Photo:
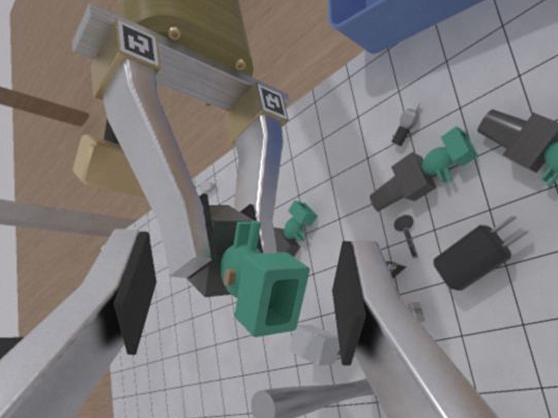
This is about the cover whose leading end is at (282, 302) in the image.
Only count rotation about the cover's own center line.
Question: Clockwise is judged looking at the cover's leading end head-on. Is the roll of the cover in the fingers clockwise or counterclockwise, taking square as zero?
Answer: counterclockwise

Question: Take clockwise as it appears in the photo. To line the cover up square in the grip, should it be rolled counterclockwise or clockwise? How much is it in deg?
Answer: 11 deg clockwise

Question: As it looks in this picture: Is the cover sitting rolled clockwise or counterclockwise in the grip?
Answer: counterclockwise
